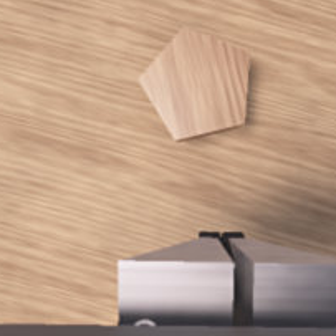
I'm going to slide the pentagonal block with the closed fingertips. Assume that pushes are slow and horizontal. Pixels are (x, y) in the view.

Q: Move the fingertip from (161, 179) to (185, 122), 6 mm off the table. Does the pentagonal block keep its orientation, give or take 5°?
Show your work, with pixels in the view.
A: In the view, it goes mostly up.
The center of mass is at (198, 89).
The push's line passes through the center of mass.
Pushing up, through the center of mass, slides it with almost no turn.
Answer: Yes
